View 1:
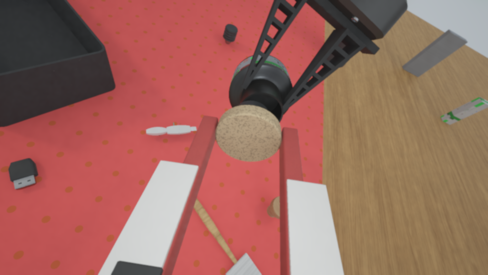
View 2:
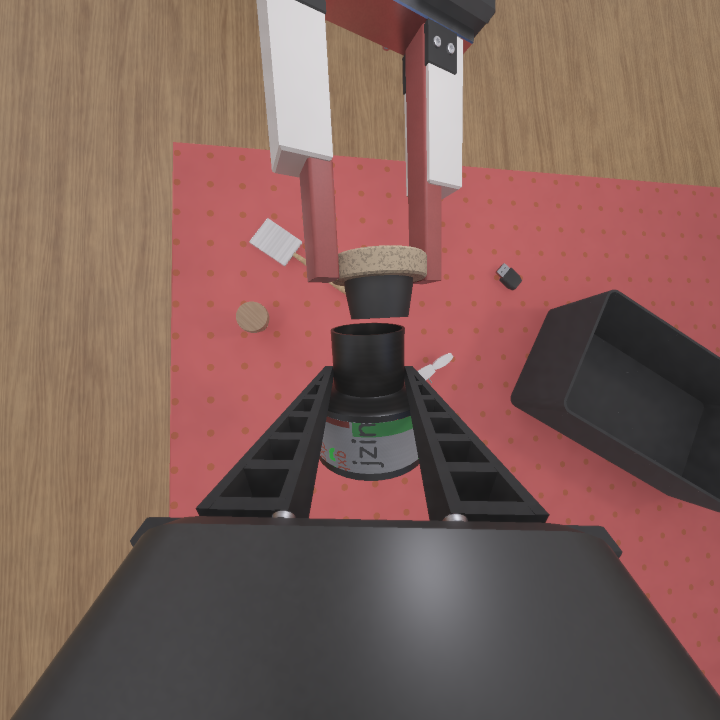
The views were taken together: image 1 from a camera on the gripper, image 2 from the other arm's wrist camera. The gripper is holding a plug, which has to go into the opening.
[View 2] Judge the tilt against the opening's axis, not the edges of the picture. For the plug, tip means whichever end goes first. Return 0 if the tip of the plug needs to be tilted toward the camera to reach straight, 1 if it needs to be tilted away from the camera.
1
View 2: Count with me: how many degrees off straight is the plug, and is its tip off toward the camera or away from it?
8 degrees, toward the camera.
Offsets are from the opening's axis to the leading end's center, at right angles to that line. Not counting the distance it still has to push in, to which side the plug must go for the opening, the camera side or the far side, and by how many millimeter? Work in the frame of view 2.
To the camera side, 4 mm.
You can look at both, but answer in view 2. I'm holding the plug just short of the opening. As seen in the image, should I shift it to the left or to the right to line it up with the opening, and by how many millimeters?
To the left, 6 mm
